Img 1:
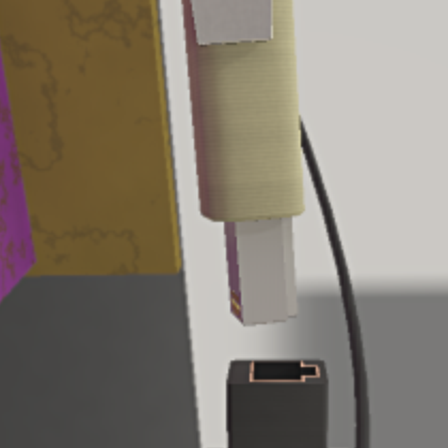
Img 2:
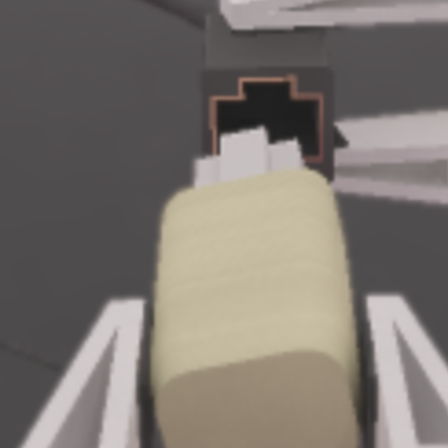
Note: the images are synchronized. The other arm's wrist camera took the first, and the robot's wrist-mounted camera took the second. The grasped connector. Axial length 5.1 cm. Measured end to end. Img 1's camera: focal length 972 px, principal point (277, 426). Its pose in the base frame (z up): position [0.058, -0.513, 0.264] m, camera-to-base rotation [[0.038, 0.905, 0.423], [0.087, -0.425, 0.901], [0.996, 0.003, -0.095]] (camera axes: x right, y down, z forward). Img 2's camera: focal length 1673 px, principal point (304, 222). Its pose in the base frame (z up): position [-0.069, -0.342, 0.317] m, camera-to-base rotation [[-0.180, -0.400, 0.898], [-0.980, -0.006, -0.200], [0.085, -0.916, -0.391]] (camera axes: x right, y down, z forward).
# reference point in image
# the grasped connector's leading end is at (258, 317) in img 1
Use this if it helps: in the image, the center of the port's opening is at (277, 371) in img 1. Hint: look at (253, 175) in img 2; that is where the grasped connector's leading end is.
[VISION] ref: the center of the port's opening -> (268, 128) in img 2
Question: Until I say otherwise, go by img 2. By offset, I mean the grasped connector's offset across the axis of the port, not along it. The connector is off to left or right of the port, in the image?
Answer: Left
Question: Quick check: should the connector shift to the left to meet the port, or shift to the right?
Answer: It should shift to the right.
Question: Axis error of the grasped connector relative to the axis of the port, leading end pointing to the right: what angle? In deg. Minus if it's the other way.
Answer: 0
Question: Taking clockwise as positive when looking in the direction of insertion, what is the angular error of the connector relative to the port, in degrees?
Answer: -11°
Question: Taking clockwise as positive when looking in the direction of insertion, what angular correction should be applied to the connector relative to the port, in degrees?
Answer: 11°
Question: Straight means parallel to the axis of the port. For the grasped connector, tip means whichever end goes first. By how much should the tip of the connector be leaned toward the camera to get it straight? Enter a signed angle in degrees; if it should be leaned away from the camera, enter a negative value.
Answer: -4°
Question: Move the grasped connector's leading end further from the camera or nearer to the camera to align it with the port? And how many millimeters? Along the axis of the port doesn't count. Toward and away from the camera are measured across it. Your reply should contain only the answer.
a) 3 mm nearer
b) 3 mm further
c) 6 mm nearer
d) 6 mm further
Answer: a
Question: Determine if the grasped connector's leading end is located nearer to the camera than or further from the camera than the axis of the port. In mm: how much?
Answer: 3 mm further
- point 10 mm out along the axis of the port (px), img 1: (277, 305)
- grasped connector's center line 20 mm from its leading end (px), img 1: (248, 180)
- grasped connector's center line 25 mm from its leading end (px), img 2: (255, 278)
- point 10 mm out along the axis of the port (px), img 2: (269, 157)
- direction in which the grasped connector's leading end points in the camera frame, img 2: [-0.04, -0.43, 0.90]
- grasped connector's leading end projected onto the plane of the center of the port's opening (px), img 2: (252, 151)
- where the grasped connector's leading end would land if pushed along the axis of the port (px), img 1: (258, 368)
